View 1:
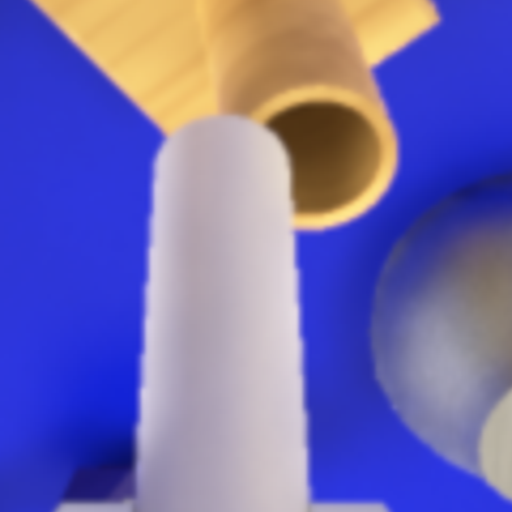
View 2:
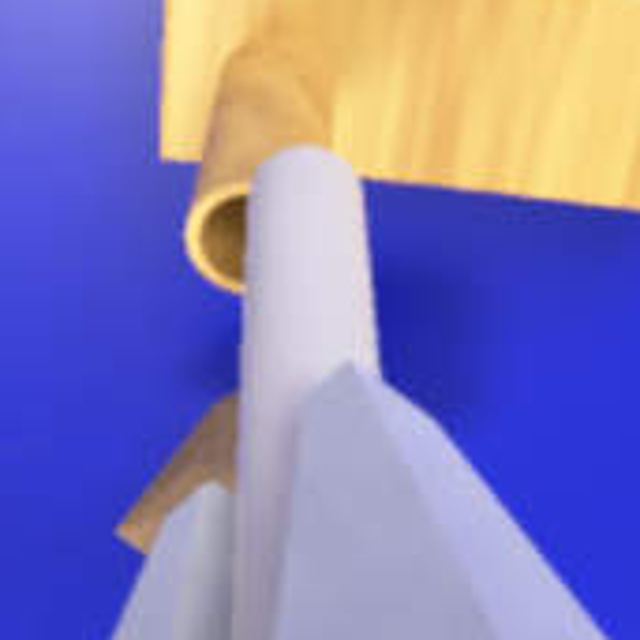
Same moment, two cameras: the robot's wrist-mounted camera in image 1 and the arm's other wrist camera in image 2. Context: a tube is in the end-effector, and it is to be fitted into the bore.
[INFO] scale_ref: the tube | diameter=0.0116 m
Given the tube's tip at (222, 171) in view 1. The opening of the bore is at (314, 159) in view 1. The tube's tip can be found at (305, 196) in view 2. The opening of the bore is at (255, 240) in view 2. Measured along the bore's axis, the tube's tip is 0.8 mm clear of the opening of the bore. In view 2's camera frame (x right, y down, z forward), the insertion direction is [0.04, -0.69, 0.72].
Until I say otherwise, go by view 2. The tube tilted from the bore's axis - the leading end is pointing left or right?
left
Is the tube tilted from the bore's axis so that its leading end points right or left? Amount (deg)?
left, 3.3°
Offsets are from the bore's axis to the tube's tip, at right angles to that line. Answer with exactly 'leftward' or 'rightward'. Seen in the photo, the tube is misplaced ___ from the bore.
rightward
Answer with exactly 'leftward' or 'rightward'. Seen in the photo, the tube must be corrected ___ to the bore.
leftward
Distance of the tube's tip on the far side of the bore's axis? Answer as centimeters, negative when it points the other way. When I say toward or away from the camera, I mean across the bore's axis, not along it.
-0.7
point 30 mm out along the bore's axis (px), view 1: (375, 373)
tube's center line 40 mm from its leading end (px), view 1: (222, 489)
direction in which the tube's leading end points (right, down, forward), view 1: [0.00, -0.72, 0.69]
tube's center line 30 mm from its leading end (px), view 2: (310, 372)
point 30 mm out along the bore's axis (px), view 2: (228, 438)
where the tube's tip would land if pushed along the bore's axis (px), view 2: (305, 192)
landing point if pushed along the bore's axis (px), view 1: (221, 167)
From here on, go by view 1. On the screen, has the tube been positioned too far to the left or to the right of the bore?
It has been positioned too far to the left.
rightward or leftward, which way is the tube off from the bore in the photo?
leftward
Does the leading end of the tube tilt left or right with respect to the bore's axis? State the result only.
right
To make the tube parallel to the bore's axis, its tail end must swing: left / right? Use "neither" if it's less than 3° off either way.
right
